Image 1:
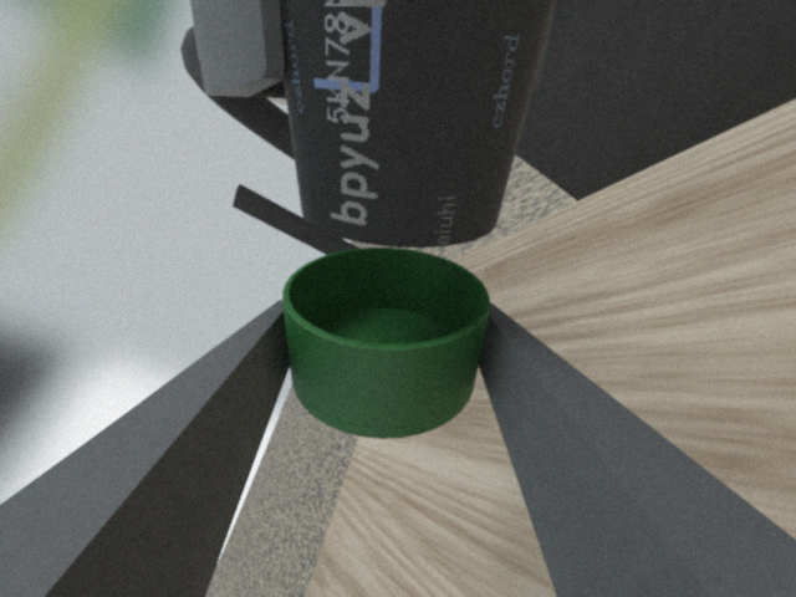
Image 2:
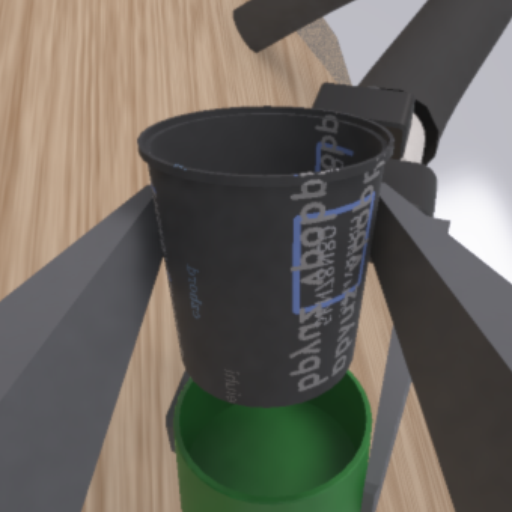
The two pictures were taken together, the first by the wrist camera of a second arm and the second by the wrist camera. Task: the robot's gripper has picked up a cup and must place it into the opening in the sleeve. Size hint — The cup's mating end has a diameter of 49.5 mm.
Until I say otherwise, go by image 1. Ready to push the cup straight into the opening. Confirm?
Not yet. Shift the cup 2.3 mm to the left. Then slide it straight in.
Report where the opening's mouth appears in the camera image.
(387, 286)
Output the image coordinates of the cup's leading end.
(399, 210)
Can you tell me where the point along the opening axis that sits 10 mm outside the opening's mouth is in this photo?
(388, 254)
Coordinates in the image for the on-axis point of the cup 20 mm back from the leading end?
(404, 126)
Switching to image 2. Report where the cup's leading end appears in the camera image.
(268, 338)
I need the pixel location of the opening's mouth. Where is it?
(273, 406)
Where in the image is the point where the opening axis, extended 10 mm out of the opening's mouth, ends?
(273, 380)
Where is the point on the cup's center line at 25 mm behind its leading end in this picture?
(267, 263)
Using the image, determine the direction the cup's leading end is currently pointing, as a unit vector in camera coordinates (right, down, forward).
[-0.01, 0.93, 0.36]
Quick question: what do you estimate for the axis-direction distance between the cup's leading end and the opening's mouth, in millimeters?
23.4
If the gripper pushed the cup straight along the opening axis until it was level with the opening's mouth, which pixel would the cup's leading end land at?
(267, 400)
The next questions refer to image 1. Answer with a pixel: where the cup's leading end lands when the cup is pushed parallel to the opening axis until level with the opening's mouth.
(395, 289)
